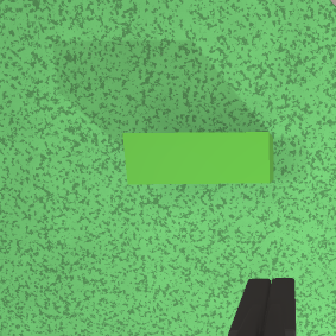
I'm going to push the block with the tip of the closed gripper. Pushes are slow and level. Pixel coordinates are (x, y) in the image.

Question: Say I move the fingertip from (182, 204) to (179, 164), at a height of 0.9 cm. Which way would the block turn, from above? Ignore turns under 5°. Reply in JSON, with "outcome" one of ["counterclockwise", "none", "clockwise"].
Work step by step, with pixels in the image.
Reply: In the image, it goes mostly up.
The center of mass is at (207, 158). Projected to the push's height, it's at (212, 158).
The push's line passes left of the center of mass.
Pushing up, left of the center of mass, turns it clockwise.
Answer: {"outcome": "clockwise"}
